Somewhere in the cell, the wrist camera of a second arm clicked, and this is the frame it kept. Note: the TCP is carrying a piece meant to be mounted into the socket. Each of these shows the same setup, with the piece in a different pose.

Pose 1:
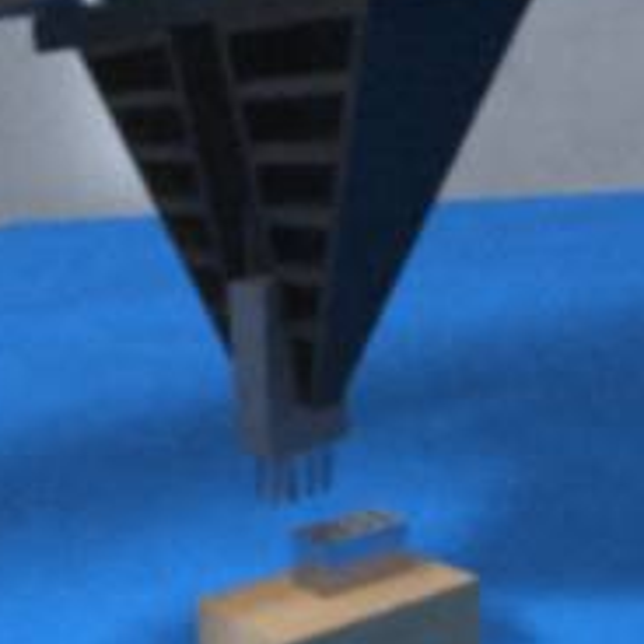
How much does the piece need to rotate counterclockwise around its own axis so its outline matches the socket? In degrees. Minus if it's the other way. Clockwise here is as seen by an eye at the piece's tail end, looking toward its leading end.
-2.8
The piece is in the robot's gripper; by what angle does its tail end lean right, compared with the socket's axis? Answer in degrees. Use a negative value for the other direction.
1.7
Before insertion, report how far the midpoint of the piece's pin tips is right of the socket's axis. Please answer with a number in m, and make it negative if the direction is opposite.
-0.0079
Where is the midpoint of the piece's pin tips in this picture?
(293, 495)
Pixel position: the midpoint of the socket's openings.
(349, 525)
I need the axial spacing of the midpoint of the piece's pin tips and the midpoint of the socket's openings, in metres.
0.0012

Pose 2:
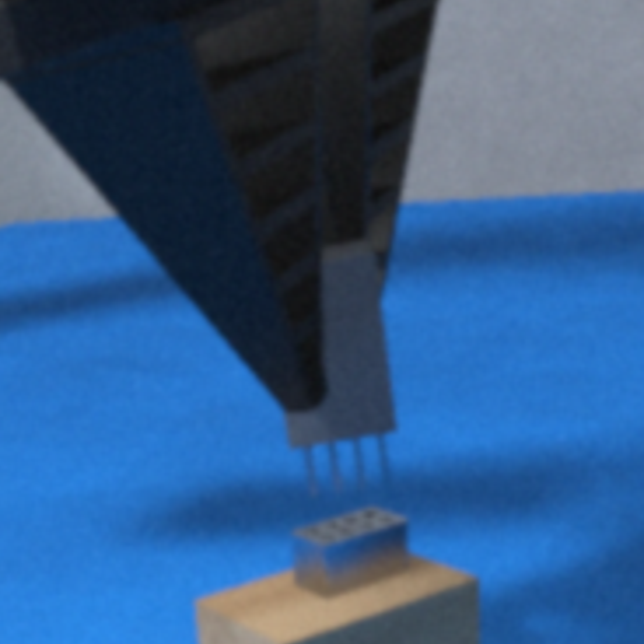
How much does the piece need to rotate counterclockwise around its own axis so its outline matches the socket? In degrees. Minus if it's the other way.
36.5
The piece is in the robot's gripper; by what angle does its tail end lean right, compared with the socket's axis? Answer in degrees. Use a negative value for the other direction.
-5.2
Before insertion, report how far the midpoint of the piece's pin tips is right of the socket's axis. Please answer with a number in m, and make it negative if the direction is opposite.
0.0004
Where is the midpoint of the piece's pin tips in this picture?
(349, 484)
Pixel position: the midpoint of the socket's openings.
(349, 525)
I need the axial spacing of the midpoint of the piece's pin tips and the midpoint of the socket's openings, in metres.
0.0056

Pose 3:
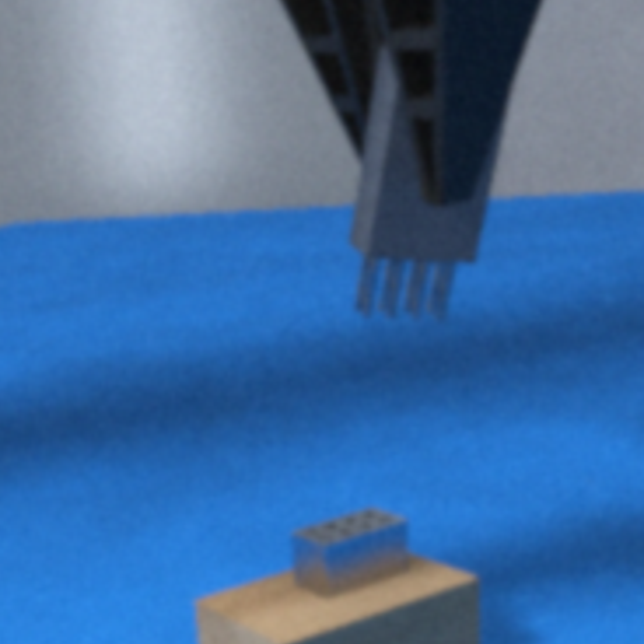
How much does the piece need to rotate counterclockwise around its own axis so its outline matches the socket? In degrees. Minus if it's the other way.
20.8
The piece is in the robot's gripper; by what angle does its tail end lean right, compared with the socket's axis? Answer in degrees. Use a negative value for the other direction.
12.0
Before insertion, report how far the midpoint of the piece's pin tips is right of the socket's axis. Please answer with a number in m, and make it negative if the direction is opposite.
0.0080
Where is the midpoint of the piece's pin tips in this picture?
(399, 314)
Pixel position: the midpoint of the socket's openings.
(349, 525)
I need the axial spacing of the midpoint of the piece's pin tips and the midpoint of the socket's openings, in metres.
0.0295

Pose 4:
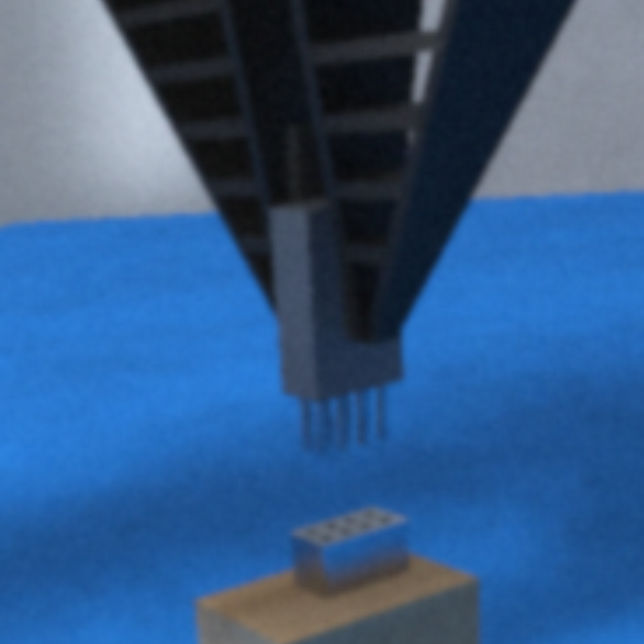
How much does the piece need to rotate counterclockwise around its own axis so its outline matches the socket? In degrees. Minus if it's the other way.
0.0
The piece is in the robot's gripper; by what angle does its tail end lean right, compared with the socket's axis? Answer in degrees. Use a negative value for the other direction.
0.0
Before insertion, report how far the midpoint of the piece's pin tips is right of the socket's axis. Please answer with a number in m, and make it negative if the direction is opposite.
0.0000
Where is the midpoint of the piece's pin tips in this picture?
(345, 445)
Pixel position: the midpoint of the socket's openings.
(349, 525)
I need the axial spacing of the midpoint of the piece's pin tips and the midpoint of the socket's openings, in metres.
0.0122

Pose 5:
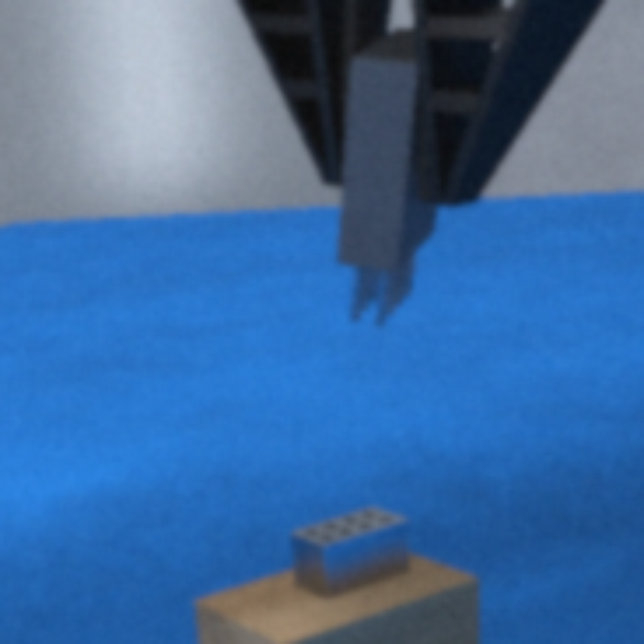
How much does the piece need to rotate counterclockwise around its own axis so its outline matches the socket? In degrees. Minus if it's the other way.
-30.8
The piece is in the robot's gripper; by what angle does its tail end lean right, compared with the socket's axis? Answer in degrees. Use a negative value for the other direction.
6.6
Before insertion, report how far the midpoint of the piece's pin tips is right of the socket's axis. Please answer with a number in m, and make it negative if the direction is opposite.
0.0056
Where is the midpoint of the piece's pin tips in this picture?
(380, 307)
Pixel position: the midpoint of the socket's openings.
(349, 525)
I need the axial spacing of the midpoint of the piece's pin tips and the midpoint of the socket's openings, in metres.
0.0313

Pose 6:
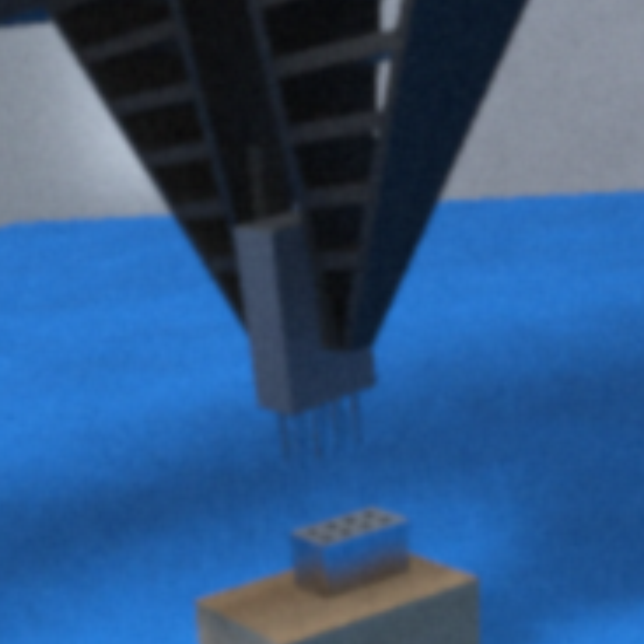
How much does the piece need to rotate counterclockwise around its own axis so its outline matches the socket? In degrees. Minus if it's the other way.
-1.6
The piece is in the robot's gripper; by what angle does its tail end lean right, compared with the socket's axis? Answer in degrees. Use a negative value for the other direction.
-3.0
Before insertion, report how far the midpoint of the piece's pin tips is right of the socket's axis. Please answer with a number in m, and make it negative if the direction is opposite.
-0.0032
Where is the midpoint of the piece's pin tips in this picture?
(323, 452)
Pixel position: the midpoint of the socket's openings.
(349, 525)
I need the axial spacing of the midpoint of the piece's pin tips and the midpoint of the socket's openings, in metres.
0.0107
